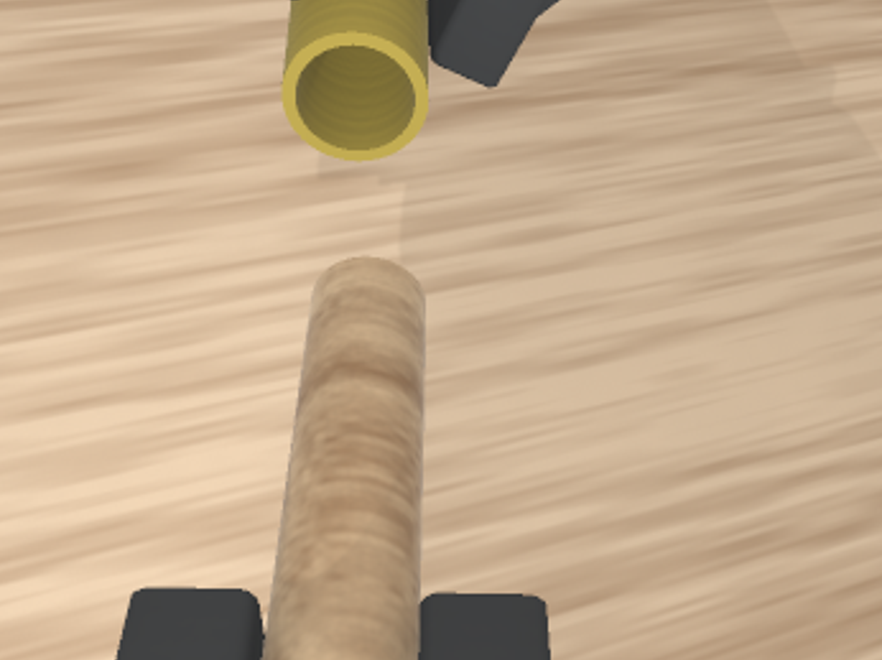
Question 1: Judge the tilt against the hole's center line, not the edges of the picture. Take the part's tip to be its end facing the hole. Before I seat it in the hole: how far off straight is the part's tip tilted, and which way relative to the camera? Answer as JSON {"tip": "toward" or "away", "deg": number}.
{"tip": "away", "deg": 8}

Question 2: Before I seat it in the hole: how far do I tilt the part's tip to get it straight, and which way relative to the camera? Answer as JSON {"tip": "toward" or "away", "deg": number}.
{"tip": "toward", "deg": 8}

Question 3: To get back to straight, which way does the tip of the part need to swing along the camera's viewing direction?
Toward the camera

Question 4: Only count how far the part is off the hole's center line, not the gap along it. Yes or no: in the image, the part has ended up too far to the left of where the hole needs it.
No

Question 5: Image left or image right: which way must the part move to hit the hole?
Image left

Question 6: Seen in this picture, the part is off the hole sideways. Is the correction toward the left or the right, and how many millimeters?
Toward the left, 2 mm

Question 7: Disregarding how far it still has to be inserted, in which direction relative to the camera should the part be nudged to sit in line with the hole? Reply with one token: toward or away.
toward

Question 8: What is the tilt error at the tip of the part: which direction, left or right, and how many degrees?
Right, 2°

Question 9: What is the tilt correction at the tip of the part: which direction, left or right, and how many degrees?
Left, 2°

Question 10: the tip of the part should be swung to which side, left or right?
left
